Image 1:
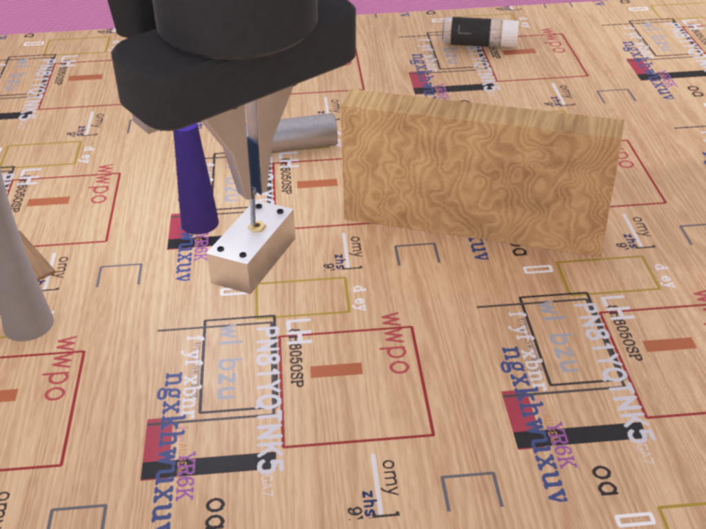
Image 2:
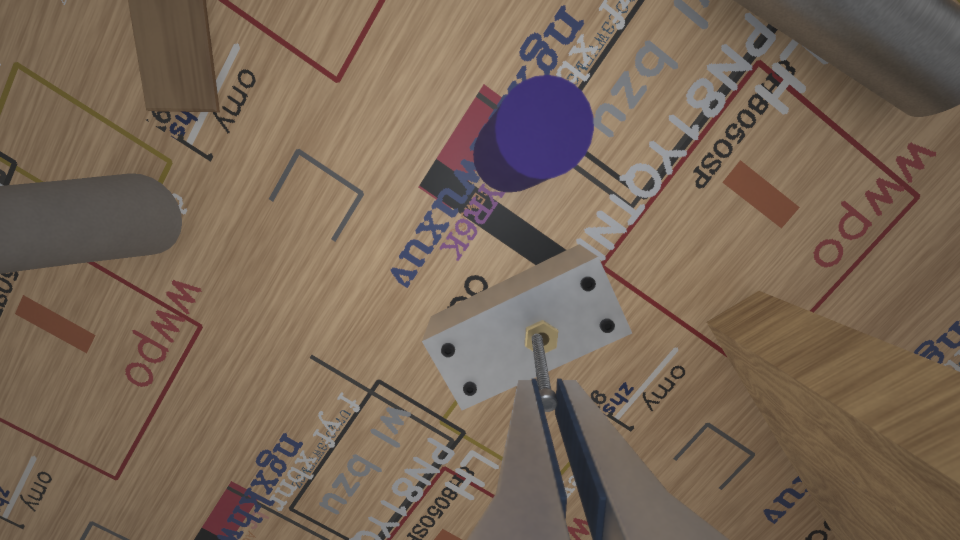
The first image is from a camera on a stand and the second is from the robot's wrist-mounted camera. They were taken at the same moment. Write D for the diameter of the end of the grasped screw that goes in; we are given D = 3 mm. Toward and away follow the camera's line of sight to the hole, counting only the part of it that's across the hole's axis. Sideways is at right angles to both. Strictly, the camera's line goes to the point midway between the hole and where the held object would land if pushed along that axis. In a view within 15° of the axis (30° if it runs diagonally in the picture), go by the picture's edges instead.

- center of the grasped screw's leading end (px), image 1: (253, 223)
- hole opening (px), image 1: (256, 225)
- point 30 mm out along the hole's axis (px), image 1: (251, 179)
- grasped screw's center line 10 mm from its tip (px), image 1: (252, 210)
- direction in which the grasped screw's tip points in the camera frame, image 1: [-0.06, 0.67, 0.74]
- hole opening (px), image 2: (541, 339)
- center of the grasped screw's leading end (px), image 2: (536, 337)
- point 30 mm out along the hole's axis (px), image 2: (564, 398)
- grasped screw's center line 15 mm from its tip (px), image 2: (542, 373)
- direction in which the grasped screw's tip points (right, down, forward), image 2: [0.05, -0.40, 0.91]
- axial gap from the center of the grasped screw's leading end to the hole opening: 1.3 mm
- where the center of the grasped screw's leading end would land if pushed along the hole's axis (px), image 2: (536, 335)
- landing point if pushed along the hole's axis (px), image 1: (253, 225)

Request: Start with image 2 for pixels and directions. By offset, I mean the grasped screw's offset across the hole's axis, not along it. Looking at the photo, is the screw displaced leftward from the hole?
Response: Yes

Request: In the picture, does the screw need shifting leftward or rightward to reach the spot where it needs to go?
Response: It needs shifting rightward.

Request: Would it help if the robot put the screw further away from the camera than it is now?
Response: Yes

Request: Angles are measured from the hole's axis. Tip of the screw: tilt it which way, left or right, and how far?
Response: 6° to the left

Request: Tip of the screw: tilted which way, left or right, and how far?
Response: 6° to the right

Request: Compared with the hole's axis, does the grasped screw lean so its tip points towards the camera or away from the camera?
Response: towards

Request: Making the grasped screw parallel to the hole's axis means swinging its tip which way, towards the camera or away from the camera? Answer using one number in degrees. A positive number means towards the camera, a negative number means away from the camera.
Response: -9
